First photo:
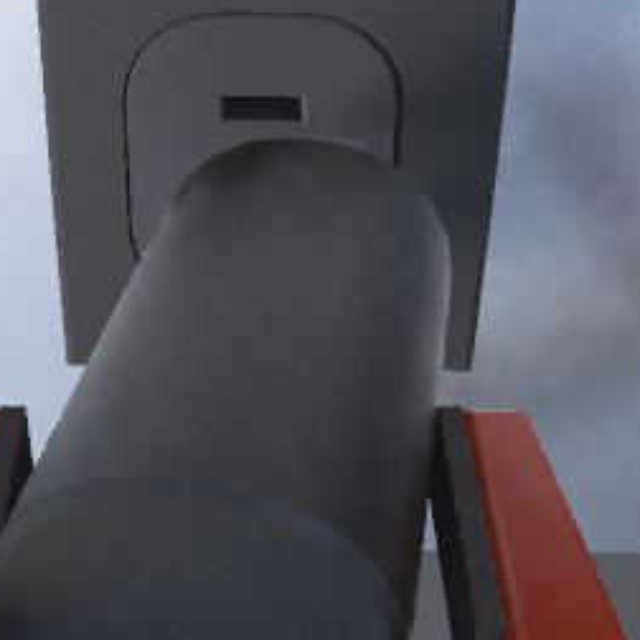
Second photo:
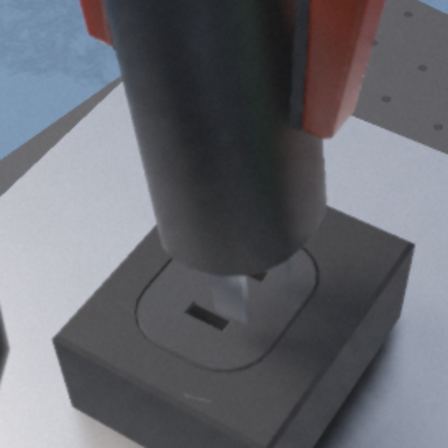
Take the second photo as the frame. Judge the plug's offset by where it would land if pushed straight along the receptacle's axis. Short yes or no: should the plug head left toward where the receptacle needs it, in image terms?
Yes
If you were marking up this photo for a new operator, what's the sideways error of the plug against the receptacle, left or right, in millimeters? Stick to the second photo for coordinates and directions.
Right, 4.5 mm
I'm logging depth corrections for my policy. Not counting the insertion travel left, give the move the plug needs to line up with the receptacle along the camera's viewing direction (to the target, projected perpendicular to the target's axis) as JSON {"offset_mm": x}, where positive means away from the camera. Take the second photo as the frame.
{"offset_mm": 4.2}
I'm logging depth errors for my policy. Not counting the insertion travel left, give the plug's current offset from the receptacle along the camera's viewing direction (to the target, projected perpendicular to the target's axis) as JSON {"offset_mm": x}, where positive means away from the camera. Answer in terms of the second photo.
{"offset_mm": -4.2}
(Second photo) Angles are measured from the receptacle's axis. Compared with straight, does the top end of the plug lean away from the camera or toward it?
away
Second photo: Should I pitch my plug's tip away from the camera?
Yes.
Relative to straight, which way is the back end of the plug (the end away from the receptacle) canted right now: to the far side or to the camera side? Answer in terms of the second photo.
Far side
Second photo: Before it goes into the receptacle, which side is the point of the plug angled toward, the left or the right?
It's angled toward the right.
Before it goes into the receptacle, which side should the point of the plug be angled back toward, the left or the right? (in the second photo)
It should be angled back toward the left.
